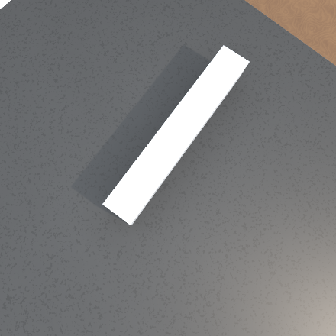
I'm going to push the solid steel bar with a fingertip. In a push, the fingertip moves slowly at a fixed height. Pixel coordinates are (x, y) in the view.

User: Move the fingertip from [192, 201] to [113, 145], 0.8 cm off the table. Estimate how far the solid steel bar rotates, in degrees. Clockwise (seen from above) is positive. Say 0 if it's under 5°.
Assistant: 41
